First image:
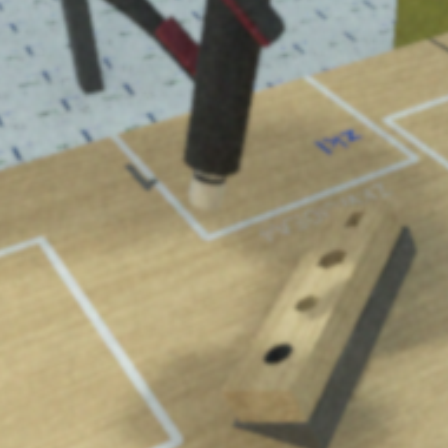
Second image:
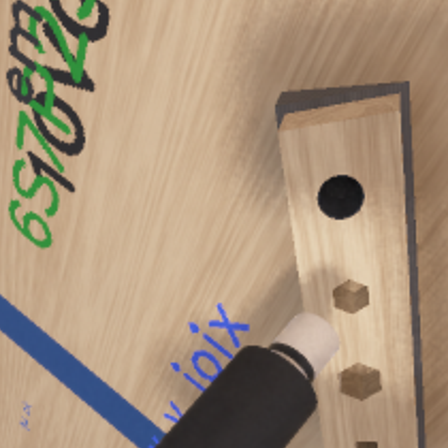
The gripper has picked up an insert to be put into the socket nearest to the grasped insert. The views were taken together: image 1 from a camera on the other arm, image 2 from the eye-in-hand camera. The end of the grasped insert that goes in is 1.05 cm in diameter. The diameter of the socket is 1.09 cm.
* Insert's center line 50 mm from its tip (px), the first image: (230, 45)
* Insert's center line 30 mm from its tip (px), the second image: (222, 445)
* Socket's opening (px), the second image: (340, 197)

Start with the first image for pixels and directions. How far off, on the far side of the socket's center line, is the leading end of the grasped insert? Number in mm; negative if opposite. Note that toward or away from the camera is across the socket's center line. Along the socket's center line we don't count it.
0.8
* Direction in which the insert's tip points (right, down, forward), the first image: [-0.22, 0.80, 0.56]
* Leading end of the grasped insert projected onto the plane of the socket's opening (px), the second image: (337, 205)
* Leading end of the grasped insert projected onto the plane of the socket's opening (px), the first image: (282, 350)
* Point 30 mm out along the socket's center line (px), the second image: (333, 247)
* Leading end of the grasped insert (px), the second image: (317, 332)
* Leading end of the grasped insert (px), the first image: (205, 202)
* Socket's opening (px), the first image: (278, 353)
